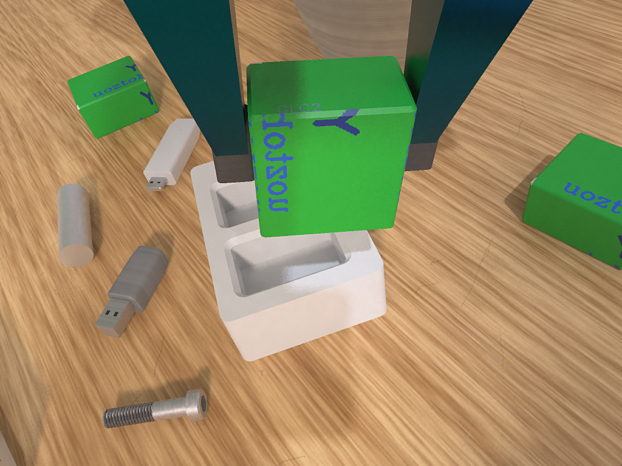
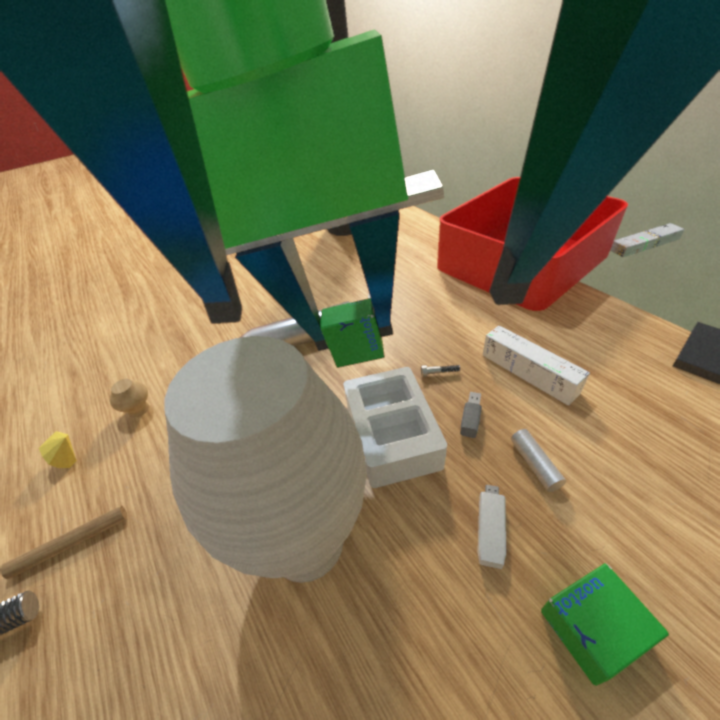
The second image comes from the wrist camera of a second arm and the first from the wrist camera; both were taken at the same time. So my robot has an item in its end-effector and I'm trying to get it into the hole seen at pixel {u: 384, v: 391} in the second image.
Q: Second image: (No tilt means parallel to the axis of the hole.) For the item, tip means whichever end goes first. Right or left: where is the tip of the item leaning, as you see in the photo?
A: right

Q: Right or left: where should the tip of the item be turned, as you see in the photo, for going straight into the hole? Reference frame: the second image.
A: left

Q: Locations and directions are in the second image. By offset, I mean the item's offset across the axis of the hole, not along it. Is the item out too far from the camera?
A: Yes

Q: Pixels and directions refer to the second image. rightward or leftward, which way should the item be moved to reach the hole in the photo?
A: rightward

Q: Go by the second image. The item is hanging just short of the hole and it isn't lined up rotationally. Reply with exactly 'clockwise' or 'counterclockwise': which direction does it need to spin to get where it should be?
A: counterclockwise
